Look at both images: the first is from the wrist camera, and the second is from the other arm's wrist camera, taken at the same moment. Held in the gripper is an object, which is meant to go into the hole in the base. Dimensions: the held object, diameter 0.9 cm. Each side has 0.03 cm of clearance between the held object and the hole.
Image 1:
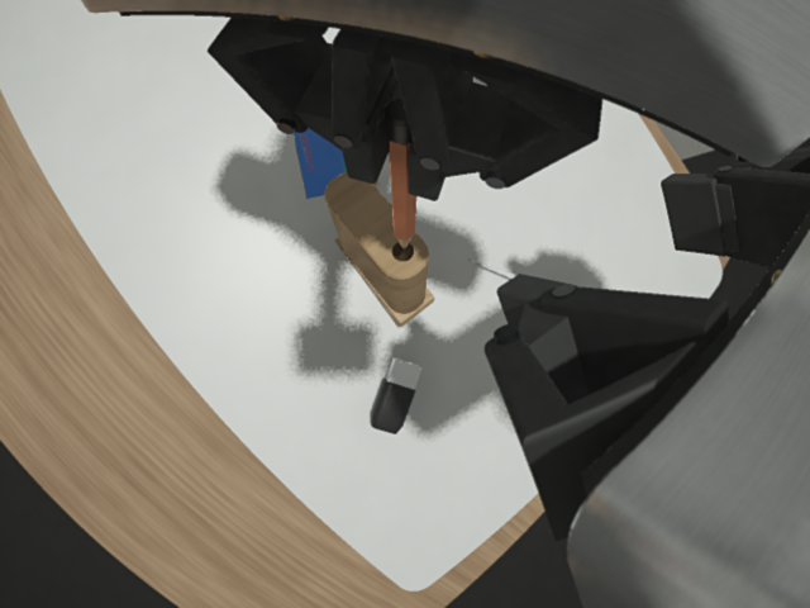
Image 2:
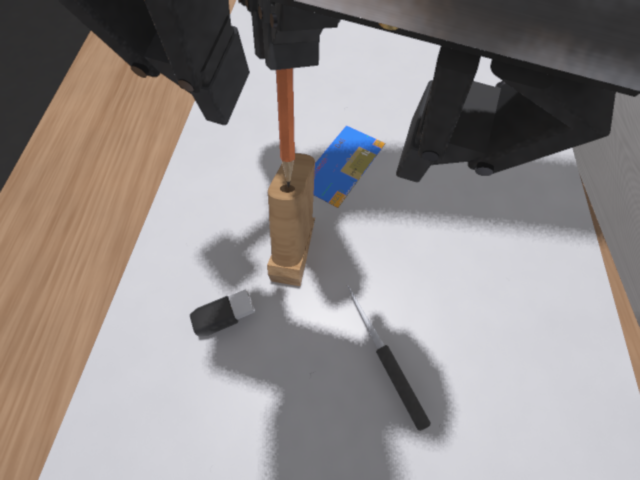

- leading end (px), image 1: (404, 249)
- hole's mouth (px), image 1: (402, 251)
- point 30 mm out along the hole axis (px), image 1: (401, 220)
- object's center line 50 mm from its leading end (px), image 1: (403, 195)
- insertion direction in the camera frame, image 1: [0.02, 0.27, 0.96]
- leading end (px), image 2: (288, 187)
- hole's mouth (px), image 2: (287, 188)
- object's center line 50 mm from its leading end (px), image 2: (285, 108)
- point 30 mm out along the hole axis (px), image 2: (286, 143)
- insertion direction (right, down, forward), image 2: [-0.05, 0.76, 0.65]
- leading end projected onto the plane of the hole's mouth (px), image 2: (288, 188)
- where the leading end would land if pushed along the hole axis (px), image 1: (404, 250)

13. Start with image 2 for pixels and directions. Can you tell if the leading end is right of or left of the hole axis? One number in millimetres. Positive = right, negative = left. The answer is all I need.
1

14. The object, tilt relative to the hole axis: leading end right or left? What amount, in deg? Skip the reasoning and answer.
right, 1.2°

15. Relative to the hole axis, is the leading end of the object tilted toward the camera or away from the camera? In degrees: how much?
away, 2.3°
